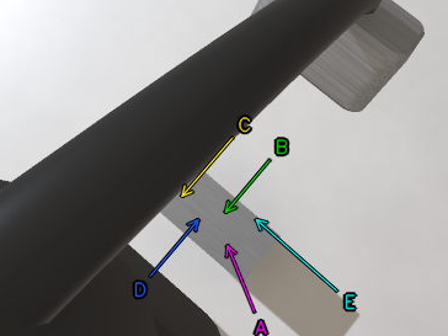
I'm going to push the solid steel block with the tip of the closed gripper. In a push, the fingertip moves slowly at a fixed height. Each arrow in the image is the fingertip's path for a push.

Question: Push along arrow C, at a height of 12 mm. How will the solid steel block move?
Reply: It slides, and turns counterclockwise by about 30° (seen from above).
